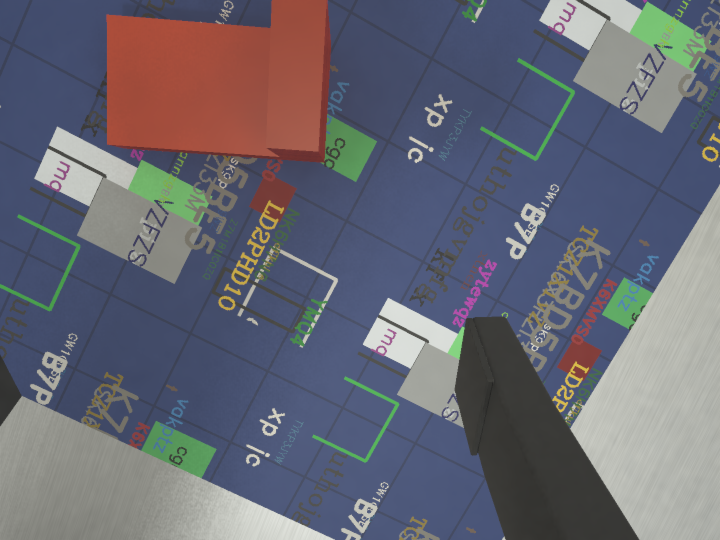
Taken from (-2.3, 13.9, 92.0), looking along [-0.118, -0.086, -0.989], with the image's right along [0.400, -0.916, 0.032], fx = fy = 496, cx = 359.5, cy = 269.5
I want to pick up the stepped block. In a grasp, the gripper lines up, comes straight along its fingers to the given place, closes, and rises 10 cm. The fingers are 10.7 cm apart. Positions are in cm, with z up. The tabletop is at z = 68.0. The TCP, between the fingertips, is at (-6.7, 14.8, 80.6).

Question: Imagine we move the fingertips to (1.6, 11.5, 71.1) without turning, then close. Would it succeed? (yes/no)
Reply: no
